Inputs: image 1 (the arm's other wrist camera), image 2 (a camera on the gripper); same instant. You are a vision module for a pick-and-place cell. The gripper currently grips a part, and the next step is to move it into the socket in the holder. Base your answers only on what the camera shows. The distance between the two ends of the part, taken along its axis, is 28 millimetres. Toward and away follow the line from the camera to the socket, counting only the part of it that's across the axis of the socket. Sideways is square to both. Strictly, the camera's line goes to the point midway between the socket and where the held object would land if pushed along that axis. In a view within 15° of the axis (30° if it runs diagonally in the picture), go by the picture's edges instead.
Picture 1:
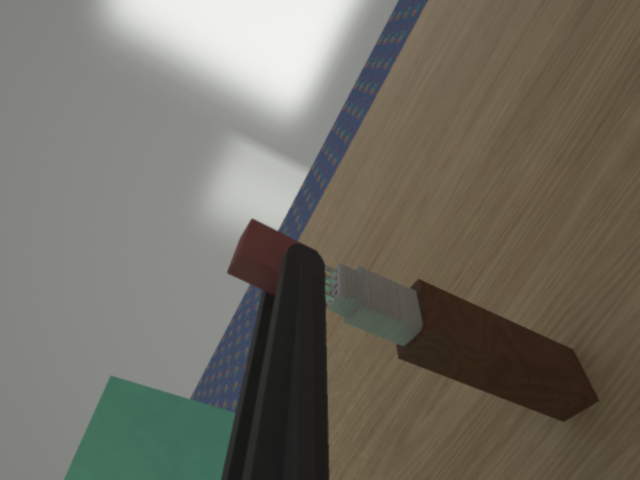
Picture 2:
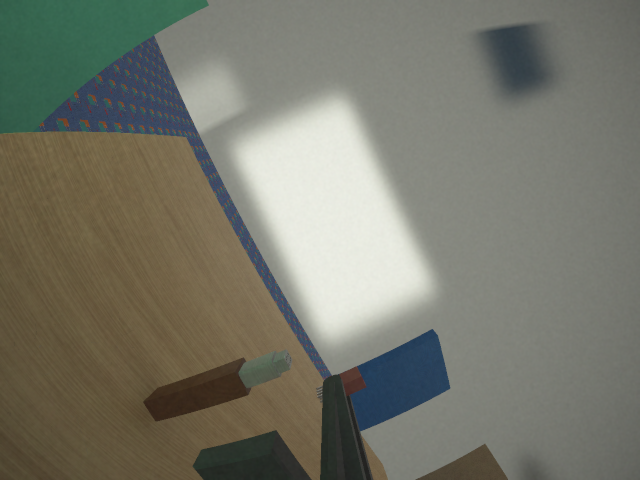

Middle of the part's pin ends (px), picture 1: [331, 289]
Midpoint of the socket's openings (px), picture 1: [333, 285]
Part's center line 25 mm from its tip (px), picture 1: [248, 249]
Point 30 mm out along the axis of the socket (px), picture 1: [254, 252]
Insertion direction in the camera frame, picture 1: [0.87, 0.39, 0.30]
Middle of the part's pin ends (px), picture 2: [318, 395]
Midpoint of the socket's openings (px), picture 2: [288, 359]
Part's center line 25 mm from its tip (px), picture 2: [357, 378]
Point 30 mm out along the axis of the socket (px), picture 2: [330, 341]
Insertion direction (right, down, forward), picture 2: [-0.90, 0.43, 0.02]
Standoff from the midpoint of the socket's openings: 1.20 cm
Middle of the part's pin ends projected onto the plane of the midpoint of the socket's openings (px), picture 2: [299, 402]
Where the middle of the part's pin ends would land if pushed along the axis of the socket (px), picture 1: [368, 304]
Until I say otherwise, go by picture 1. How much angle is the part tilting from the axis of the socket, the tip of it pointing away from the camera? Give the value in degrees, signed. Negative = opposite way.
-3
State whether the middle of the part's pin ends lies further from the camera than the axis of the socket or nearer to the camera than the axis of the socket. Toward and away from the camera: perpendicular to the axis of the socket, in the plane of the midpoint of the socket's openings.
Nearer
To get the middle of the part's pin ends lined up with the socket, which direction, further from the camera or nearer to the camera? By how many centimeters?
Further, 3.23 cm
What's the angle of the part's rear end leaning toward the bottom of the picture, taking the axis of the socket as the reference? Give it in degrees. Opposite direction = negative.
-3
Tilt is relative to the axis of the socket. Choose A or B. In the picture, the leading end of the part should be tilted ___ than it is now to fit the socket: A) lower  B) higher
B
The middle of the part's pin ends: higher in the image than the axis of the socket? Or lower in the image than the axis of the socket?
Lower
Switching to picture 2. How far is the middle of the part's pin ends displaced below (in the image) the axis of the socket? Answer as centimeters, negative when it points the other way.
+2.84
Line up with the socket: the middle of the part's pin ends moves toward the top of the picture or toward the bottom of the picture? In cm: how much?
Up, 2.84 cm
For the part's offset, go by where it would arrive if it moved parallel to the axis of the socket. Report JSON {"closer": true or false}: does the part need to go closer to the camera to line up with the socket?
{"closer": false}
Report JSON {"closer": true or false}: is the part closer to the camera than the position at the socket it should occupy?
{"closer": true}
